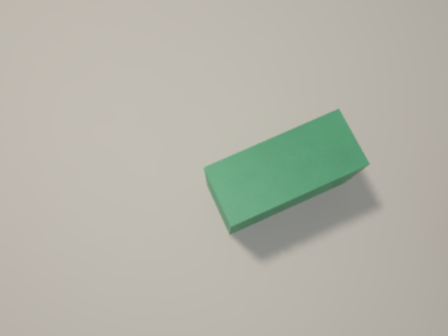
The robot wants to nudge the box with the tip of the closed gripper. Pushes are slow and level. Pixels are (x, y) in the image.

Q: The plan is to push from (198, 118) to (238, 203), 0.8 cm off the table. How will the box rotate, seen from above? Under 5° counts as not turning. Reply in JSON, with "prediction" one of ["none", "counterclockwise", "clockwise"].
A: {"prediction": "counterclockwise"}
